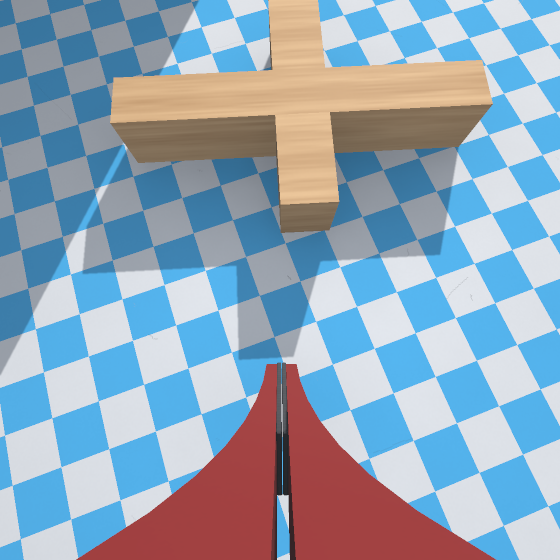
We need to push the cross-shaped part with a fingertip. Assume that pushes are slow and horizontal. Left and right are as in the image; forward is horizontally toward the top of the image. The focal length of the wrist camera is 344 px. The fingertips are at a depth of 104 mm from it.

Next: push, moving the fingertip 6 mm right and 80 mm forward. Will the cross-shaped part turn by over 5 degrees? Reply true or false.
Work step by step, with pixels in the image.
The push goes from [281, 387] to [296, 153].
In the image, it goes mostly up.
The center of mass is at [298, 114].
The push's line passes through the center of mass.
Pushing up, through the center of mass, slides it with almost no turn.
Answer: false
